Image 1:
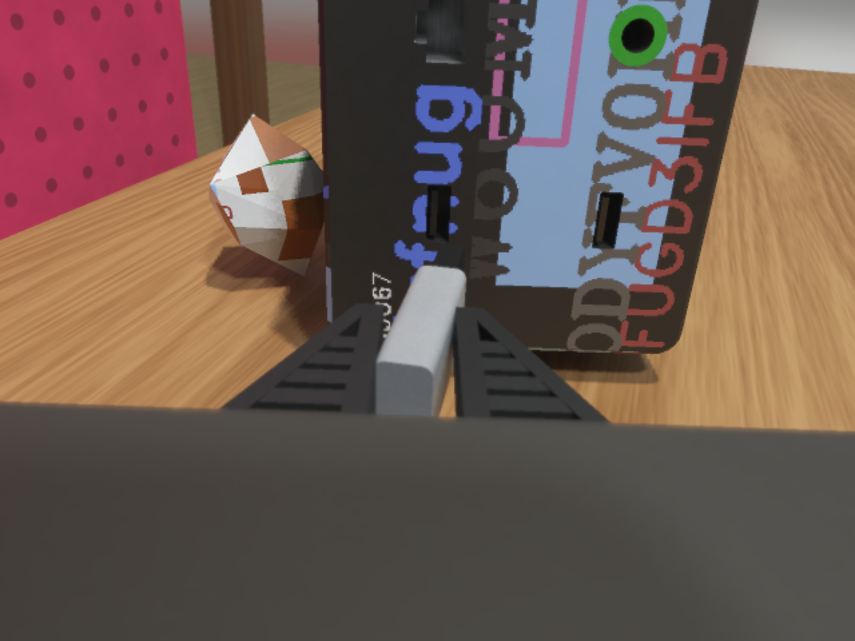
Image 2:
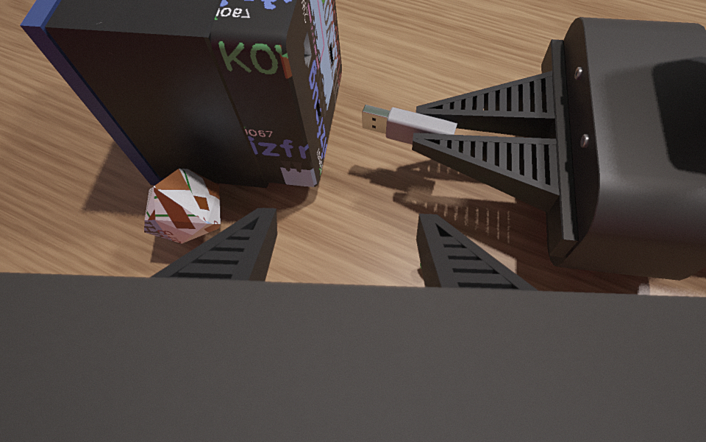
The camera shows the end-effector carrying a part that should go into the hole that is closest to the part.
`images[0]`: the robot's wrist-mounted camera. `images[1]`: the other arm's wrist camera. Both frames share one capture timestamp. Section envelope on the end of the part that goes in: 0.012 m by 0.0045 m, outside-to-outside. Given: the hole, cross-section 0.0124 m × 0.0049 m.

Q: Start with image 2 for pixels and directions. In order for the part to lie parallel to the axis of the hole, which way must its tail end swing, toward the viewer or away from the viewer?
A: away
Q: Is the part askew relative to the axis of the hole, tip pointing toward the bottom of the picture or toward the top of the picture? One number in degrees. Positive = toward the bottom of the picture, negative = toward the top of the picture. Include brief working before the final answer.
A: Tip at (363, 116)
30 mm back along its center line: (426, 132)
If it were straight, that would be at (429, 121)
The difference has a component of 10.9 px toward the bottom of the picture
At about 2.26 px/mm, that's 10.9 / 2.26 = 4.8 mm
Its tail end leans asin(4.8 / 30) = 9° that way, so its tip points toward the top of the picture
Answer: -9
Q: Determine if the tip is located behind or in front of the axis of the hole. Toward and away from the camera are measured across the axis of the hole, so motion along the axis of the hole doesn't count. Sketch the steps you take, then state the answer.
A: Image 2: tip at (363, 116), hole at (318, 111)
Image 1: tip at (451, 274), hole at (438, 214)
Let g be the gap along the axis, d the offset away from image 2's camera, and s the offset downward in image 2
s ≈ 0.8 mm
In image 2 it looks 20.8 mm out along the axis: 0.98 g + 0.2 d = 20.8
In image 1 it looks 10.9 mm out along the axis: 0.33 g + 0.76 d + 0.55 s = 10.9
Solving: g = 20.2 mm, d = 5.0 mm
Answer: behind
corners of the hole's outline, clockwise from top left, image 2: (318, 97), (321, 115), (319, 124), (316, 106)
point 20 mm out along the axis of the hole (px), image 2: (362, 114)
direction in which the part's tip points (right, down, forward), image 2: [-0.95, -0.28, 0.16]
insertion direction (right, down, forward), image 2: [-0.99, -0.10, 0.12]
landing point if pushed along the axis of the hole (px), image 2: (320, 112)
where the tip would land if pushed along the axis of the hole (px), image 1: (449, 234)
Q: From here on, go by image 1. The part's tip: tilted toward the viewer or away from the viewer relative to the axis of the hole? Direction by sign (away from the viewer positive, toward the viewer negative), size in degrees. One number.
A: -1
